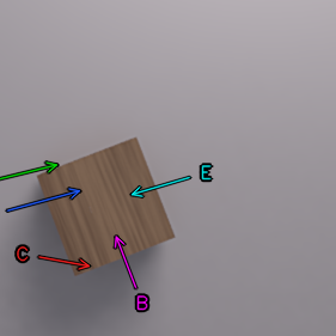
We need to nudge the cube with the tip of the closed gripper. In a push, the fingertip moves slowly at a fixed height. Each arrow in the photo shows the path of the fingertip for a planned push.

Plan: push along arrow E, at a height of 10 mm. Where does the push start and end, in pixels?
From (189, 177) to (132, 194)

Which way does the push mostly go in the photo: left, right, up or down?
left

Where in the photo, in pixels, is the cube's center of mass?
(104, 203)

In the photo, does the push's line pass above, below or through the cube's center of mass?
Through it

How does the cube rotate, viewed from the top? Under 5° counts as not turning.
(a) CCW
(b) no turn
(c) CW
b
